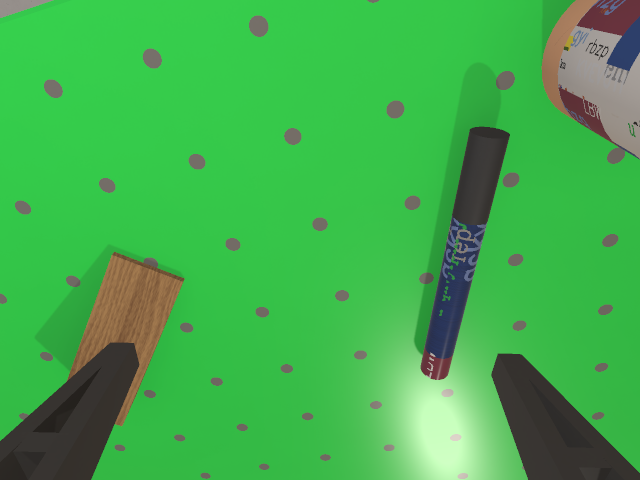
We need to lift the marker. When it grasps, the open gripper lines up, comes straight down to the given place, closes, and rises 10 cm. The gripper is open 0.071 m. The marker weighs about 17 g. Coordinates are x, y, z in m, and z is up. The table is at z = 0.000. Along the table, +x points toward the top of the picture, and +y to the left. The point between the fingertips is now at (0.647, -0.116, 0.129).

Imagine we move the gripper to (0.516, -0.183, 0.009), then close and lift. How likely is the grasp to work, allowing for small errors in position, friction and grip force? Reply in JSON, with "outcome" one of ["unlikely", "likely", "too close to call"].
{"outcome": "too close to call"}

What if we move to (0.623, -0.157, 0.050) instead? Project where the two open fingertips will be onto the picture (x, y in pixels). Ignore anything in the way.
(335, 245) and (524, 251)

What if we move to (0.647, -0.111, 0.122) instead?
(124, 328) and (457, 337)

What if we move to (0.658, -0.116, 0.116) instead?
(148, 267) and (484, 277)

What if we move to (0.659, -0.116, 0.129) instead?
(123, 307) and (507, 318)

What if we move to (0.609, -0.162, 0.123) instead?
(356, 448) and (638, 455)
